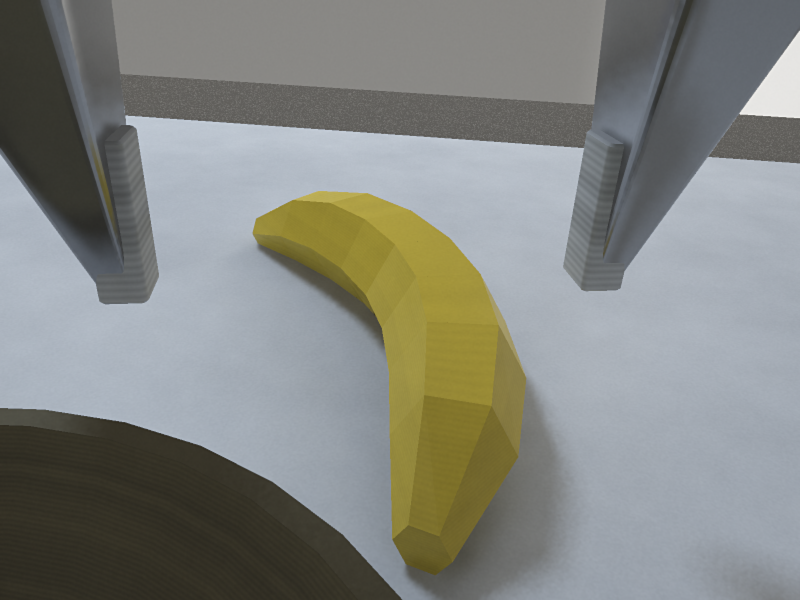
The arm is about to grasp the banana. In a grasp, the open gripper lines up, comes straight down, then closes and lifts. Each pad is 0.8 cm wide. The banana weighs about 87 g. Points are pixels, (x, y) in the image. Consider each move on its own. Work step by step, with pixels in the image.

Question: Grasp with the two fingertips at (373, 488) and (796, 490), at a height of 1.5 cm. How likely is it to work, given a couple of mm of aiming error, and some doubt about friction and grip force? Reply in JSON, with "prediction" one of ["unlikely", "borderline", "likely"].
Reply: Way in: clear.
The fingers overlap it by 0.1 cm from their tips.
They only catch its edge, so the first finger pushes it aside.
Answer: {"prediction": "unlikely"}

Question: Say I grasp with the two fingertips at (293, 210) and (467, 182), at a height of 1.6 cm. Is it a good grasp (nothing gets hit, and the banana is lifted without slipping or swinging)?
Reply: Way in: a finger hits the banana at (296, 199).
Answer: No
